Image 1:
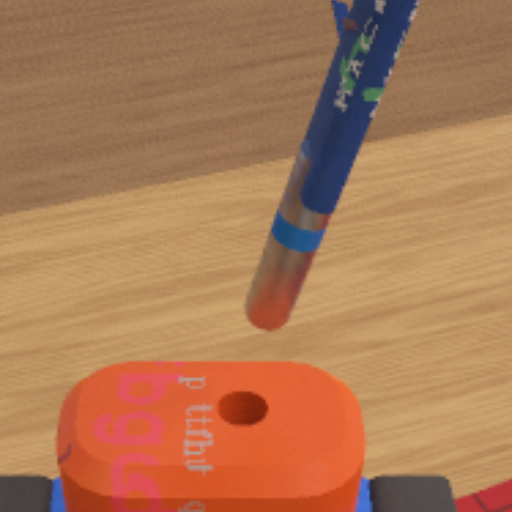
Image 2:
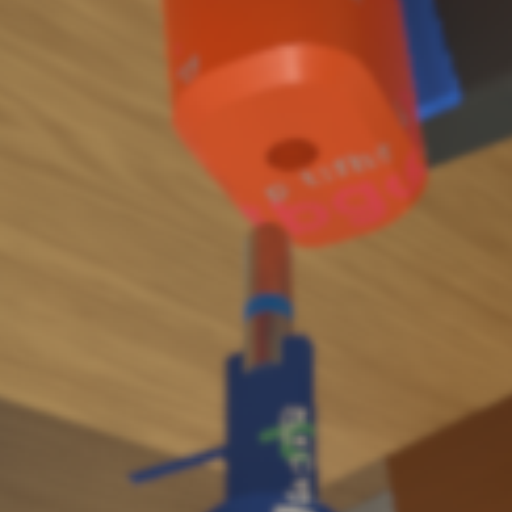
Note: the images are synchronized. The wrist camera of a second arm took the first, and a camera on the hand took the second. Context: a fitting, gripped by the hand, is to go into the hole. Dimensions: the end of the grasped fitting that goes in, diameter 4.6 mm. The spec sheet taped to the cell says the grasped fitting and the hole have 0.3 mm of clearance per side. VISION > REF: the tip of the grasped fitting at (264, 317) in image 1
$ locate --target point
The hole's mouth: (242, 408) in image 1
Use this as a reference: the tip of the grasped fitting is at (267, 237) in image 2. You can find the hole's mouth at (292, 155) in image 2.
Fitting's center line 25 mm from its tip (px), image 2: (270, 443)
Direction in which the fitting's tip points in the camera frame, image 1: [-0.25, 0.62, 0.74]
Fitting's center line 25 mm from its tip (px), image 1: (358, 71)
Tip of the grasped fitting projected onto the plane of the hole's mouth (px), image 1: (260, 389)
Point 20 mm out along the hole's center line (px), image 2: (314, 336)
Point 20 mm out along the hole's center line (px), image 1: (248, 239)
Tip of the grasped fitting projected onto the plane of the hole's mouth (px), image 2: (258, 153)
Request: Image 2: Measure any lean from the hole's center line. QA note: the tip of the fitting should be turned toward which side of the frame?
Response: Left
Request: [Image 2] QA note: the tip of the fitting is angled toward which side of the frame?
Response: Right
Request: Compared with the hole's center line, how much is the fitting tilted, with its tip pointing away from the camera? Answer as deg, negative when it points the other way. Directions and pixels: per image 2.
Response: 14.0
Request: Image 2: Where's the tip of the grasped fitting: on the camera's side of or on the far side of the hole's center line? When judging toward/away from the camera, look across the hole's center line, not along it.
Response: Camera's side
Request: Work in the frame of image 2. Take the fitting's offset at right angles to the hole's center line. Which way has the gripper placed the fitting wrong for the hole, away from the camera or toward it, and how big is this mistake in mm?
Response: Toward the camera, 1 mm.
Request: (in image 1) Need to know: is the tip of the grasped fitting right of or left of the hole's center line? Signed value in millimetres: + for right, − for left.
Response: 2
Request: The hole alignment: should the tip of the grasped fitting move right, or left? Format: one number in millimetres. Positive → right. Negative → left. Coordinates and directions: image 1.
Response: -2
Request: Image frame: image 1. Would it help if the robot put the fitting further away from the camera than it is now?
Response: No
